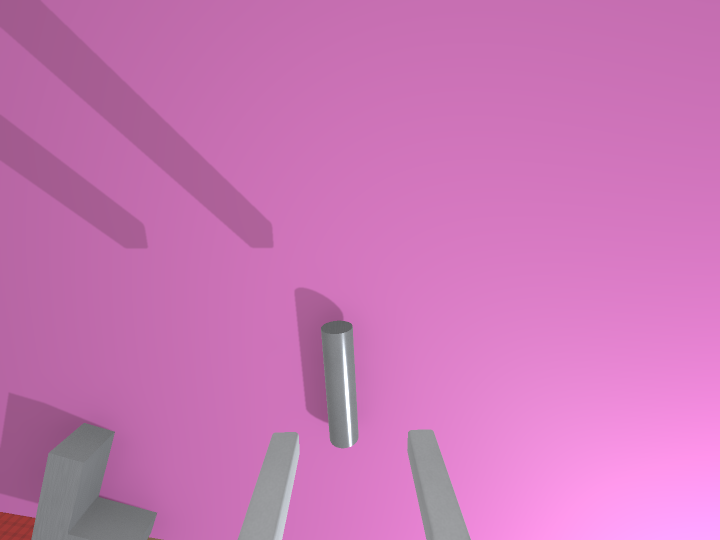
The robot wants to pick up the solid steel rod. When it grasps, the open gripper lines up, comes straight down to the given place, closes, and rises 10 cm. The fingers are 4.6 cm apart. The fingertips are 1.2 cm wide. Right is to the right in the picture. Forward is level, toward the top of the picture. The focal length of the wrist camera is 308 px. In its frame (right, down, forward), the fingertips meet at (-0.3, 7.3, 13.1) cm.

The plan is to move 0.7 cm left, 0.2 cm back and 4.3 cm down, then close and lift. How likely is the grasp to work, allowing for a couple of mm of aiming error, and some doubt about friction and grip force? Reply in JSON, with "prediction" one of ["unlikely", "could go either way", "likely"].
{"prediction": "unlikely"}
